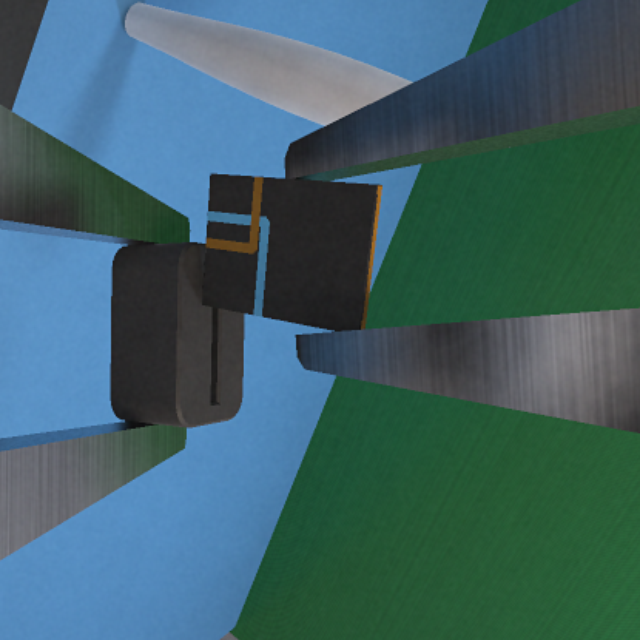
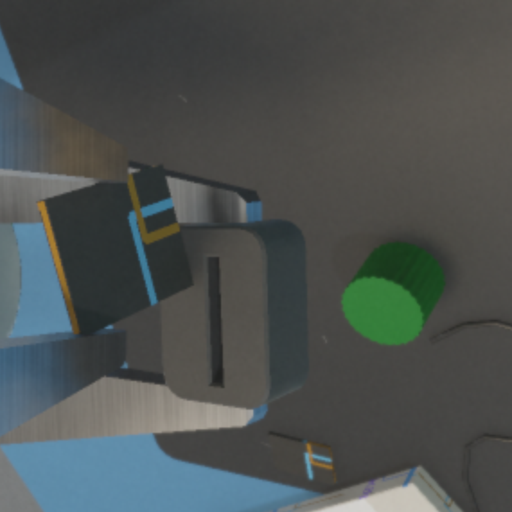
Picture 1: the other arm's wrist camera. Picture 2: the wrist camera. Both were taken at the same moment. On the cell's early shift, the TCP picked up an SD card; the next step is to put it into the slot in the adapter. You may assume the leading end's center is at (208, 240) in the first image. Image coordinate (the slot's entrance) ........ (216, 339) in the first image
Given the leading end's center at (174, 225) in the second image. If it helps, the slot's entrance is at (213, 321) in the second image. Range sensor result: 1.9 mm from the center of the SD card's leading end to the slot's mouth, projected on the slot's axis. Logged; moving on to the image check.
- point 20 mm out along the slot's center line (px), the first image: (312, 342)
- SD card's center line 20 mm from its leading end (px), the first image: (304, 253)
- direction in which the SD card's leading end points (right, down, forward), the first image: [-0.78, -0.20, 0.60]
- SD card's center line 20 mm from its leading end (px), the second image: (106, 252)
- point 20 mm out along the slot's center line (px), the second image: (151, 339)
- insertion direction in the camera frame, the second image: [0.65, -0.12, 0.75]
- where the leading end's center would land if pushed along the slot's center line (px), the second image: (180, 224)
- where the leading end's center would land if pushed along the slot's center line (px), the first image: (199, 240)
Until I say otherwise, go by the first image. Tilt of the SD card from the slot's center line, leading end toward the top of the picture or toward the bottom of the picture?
up
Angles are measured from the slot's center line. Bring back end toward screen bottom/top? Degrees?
Toward screen top, 9°
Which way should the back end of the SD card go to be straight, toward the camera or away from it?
Away from the camera, by 3°.
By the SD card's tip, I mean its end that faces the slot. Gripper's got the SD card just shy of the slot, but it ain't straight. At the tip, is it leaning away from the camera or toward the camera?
Away
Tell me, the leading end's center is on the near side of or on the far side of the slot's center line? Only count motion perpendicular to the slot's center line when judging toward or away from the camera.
near side
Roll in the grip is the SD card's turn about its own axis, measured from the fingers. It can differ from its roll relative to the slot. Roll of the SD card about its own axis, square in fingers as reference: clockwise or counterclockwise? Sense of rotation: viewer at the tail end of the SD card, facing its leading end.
counterclockwise
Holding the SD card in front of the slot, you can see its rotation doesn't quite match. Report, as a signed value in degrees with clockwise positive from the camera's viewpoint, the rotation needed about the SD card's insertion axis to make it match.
+8 degrees
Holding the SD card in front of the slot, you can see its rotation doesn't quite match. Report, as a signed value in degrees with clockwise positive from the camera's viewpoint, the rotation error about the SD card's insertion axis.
-8 degrees
